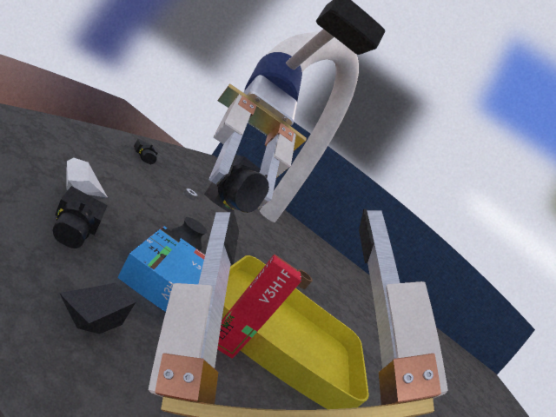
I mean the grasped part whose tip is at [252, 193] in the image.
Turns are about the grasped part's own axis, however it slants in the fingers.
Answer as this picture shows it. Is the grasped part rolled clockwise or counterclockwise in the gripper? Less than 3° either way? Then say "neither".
Clockwise
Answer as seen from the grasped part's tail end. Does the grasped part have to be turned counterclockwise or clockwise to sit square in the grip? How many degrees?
Clockwise, 4°
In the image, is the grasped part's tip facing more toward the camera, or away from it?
Toward
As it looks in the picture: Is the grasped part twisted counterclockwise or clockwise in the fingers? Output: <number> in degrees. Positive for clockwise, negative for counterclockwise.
4
